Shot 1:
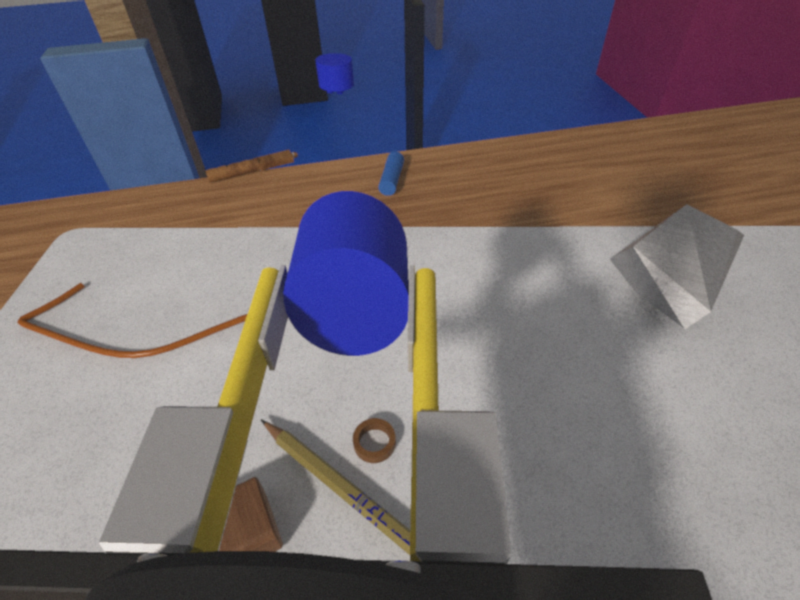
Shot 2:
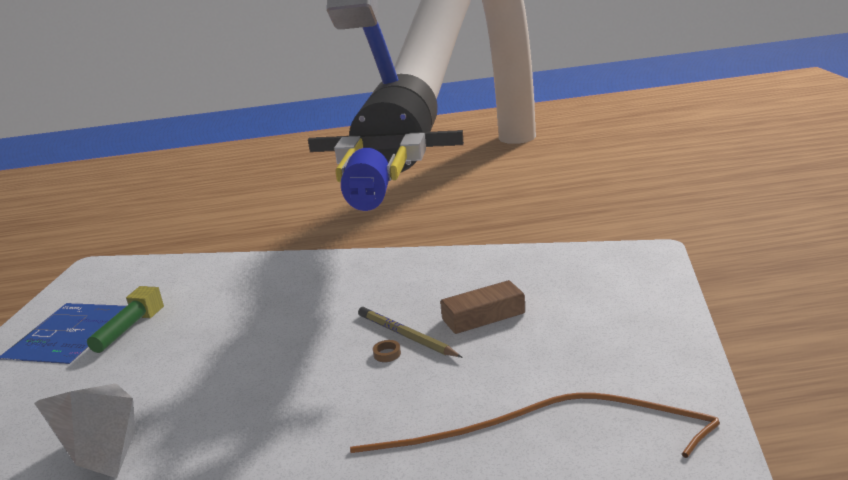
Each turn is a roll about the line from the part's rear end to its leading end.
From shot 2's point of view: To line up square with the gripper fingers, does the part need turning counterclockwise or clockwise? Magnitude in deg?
Counterclockwise, 4 degrees
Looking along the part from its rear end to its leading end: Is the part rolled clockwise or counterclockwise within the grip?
Counterclockwise
